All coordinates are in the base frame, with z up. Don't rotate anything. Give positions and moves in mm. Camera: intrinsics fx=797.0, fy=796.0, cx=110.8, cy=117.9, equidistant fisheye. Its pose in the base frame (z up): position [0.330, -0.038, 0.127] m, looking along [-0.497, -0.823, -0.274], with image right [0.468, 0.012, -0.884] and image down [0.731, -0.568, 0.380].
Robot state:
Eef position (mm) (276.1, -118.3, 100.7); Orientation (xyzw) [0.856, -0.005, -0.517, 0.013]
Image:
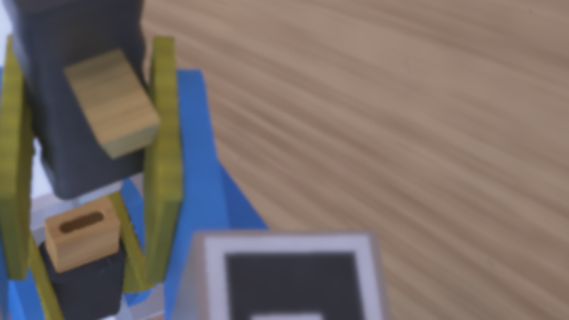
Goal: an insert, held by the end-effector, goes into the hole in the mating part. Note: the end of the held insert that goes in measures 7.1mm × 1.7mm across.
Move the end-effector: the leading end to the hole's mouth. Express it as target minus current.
(-2.5, -11.8, 1.7)

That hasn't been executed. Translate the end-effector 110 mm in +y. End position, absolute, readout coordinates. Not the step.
(276.1, -8.3, 100.7)
